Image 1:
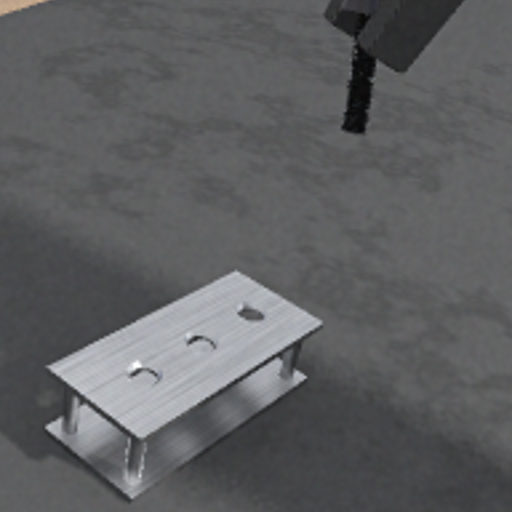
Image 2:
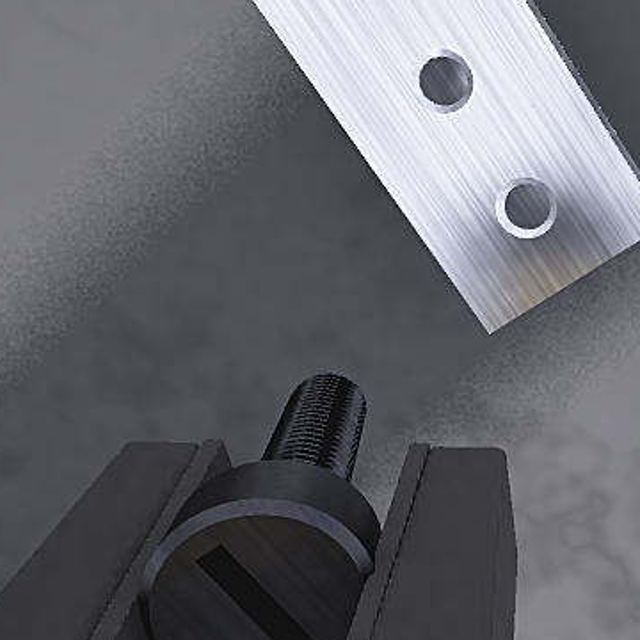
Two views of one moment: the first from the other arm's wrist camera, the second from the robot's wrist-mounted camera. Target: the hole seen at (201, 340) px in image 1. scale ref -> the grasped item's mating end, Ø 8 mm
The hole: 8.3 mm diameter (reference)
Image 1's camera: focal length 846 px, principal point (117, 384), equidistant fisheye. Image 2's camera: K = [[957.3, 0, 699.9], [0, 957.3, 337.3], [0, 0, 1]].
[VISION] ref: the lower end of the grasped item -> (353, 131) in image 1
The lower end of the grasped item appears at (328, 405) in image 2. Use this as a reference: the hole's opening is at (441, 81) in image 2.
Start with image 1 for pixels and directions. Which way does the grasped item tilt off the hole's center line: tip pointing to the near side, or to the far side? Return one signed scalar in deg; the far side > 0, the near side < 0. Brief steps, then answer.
If it were straight, the grasped item would be seen about 70° from end-on
It's seen about 80° from end-on
Its rear end leans 80 - 70 = 10° to the far side, so its tip points to the near side
Answer: -10
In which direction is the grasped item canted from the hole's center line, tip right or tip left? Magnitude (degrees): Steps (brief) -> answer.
Tip at (353, 131)
30 mm back along its center line: (368, 27)
If it were straight, that would be at (377, 31)
The difference has a component of 8.5 px left
At about 3.7 px/mm, that's 8.5 / 3.7 = 2.3 mm
Its rear end leans asin(2.3 / 30) = 4° that way, so its tip points right
Answer: right, 4°
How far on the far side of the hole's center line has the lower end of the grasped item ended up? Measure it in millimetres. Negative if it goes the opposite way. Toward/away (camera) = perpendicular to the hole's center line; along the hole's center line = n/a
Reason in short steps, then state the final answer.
Tip at (353, 131), hole at (201, 340)
Gap along the axis ≈ 71.9 mm
Pushed straight in, it lands at (301, 334)
Its miss has a component of 29.1 px to the far side
Scale that way ≈ 1.82 px/mm
Offset = 29.1 / 1.82 = 16.0 mm
Answer: +16.0
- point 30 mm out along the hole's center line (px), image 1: (217, 259)
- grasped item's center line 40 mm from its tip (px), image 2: (264, 593)
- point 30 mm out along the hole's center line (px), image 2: (398, 80)
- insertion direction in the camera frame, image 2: [-0.06, -0.25, 0.97]
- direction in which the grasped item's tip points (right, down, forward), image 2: [-0.25, -0.26, 0.93]
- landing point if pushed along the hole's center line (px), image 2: (454, 277)
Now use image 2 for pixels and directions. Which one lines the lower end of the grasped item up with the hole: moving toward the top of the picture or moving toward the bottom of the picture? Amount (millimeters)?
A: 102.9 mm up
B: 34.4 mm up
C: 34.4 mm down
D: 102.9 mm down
B
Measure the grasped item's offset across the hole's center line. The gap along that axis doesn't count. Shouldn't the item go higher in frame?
Yes
